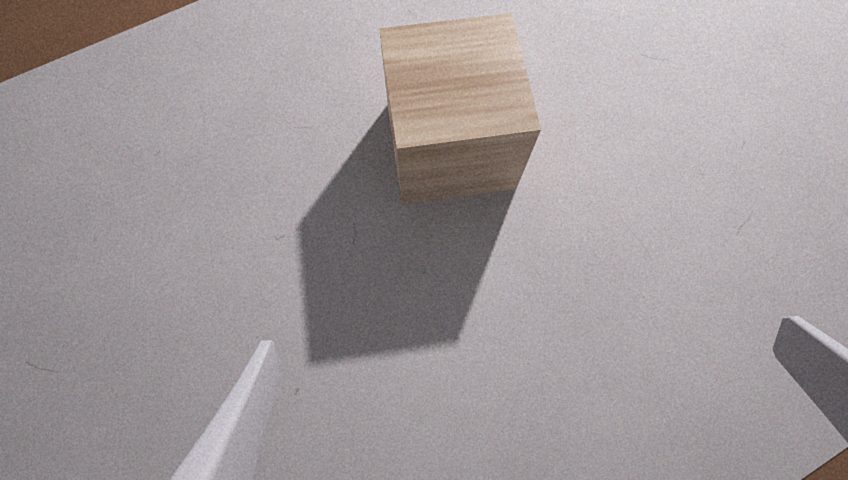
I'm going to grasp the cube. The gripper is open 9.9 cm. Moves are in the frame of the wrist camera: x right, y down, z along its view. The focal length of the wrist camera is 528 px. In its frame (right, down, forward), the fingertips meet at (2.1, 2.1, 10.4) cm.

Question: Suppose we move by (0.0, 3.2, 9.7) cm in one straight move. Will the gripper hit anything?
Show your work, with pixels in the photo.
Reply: Path of the gripper's tip: (529, 345) to (477, 379)
Height above the table: 15.0 cm to 4.7 cm
Nothing is in the way.
Answer: No

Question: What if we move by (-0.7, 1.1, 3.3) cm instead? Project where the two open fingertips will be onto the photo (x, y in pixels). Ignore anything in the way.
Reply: (284, 372) and (665, 354)

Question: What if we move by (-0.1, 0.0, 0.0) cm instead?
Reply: (271, 357) and (772, 333)

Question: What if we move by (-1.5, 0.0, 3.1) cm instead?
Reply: (252, 330) and (639, 312)

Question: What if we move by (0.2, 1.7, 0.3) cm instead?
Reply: (292, 436) and (779, 412)

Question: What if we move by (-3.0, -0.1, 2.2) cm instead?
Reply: (175, 331) and (589, 312)

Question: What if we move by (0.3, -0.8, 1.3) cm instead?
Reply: (306, 306) and (751, 287)

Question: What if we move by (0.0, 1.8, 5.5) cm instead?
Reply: (328, 375) and (655, 359)
